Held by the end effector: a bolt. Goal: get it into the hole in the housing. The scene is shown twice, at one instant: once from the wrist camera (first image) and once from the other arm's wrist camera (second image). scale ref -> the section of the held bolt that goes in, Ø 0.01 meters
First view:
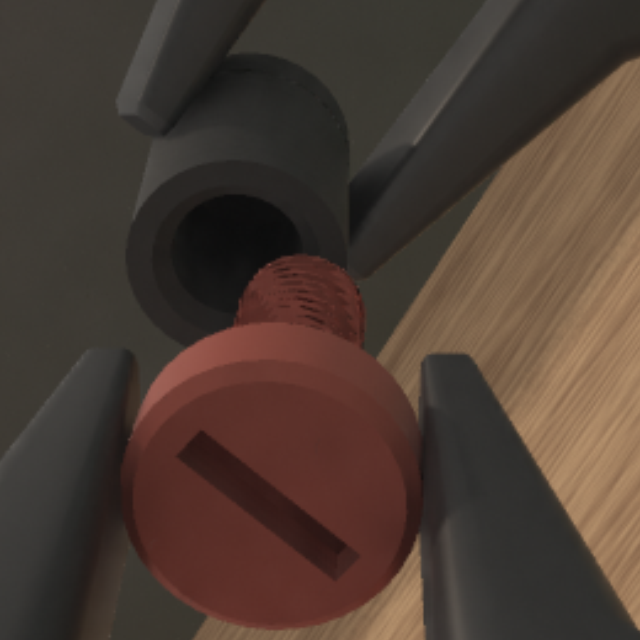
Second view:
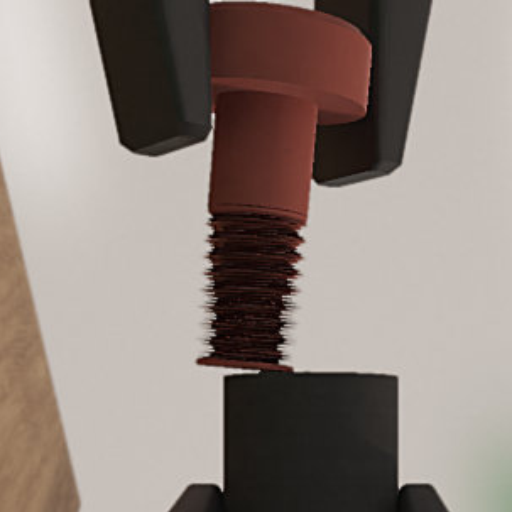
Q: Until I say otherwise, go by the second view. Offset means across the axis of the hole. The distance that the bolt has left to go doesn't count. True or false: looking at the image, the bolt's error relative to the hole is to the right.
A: False

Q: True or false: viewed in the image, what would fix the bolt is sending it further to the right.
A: True

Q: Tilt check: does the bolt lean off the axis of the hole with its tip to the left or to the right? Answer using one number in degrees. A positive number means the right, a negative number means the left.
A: -5

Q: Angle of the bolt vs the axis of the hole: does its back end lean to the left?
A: No

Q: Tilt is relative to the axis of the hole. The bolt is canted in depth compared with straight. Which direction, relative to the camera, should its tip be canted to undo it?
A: Toward the camera

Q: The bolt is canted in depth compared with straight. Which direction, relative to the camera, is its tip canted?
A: Away from the camera

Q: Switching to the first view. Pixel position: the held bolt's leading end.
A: (303, 311)

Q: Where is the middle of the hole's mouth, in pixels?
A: (236, 262)

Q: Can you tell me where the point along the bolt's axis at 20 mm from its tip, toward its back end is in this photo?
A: (284, 421)

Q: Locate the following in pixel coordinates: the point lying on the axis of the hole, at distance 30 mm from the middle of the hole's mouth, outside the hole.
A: (208, 473)

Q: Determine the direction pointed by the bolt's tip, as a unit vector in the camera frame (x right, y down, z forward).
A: [0.04, -0.41, 0.91]

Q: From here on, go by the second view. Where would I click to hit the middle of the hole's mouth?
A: (310, 376)

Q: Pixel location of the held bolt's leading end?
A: (244, 369)

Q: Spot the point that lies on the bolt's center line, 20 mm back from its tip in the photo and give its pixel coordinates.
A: (262, 160)

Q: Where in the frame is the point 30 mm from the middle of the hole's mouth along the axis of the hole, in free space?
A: (310, 64)

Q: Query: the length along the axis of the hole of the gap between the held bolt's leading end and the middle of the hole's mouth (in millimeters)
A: 0.6

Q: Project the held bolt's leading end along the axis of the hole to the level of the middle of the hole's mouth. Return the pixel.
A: (244, 376)

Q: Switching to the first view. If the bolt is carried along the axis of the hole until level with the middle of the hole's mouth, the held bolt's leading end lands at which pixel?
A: (303, 308)

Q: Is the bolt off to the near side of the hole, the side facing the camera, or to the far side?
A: far

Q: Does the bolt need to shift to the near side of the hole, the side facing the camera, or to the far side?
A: near
